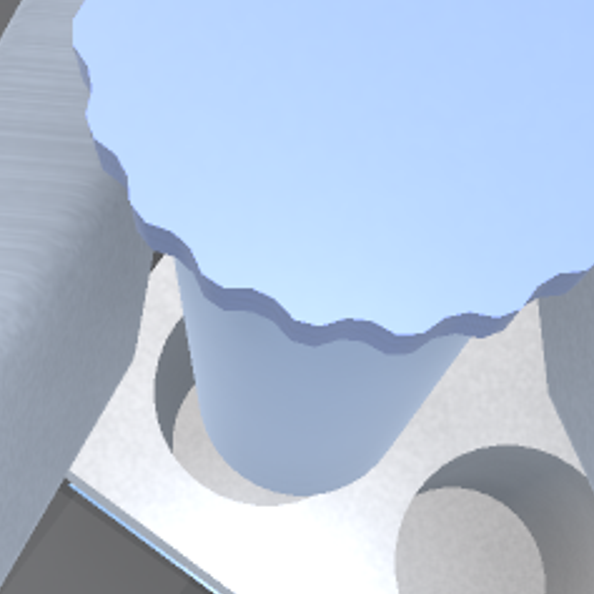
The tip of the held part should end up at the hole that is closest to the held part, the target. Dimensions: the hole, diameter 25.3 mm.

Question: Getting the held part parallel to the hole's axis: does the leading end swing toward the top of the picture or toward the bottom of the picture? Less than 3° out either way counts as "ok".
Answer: ok
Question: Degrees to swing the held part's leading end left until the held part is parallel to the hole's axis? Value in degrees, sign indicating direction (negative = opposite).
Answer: 0
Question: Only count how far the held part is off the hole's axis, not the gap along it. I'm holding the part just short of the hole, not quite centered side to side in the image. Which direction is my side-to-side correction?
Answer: Leftward.
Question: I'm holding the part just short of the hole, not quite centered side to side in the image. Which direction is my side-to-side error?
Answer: Rightward.
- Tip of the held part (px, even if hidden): (302, 389)
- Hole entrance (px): (268, 388)
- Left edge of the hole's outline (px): (154, 388)
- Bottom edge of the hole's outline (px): (266, 505)
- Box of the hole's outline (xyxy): [154, 276, 381, 505]
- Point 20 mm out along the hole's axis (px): (270, 363)
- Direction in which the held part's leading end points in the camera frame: [-0.05, 0.32, 0.95]
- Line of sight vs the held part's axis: 8°
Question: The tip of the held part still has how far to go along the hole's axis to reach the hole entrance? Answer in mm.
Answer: Unclear when looking along the axis: about 0 to 15 mm. A look from the side would help.
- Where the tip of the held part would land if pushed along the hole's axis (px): (302, 390)
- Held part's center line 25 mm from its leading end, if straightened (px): (310, 356)
